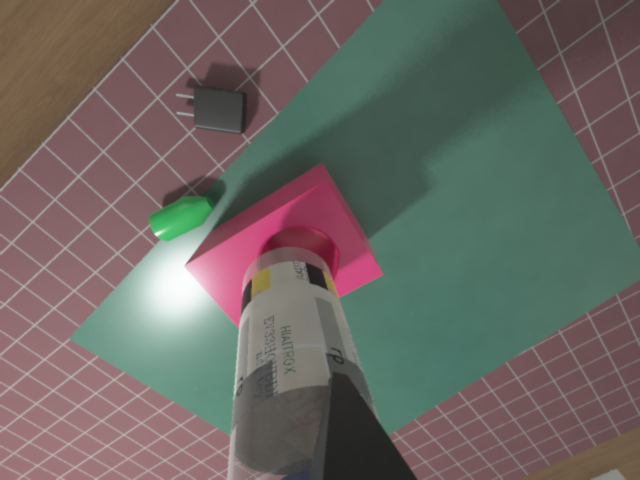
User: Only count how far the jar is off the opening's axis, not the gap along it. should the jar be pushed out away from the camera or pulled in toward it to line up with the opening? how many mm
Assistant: pulled in toward the camera, 1.4 mm

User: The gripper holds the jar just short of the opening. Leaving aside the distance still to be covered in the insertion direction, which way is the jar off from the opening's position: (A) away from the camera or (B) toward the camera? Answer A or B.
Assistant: A

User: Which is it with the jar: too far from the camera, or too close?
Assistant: Too far from the camera, 1.4 mm.

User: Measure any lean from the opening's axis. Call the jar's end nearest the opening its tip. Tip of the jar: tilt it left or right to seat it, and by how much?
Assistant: Right by 8.2°

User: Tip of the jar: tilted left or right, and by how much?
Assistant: Left by 8.2°

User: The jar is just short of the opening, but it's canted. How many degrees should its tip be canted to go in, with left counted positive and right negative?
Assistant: -8.2°

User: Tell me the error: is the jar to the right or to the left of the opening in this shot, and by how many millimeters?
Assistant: To the left, 7.0 millimeters

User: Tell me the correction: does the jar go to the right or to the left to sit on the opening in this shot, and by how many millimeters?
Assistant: To the right, 7.0 millimeters

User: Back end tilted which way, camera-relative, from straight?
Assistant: Away from the camera.
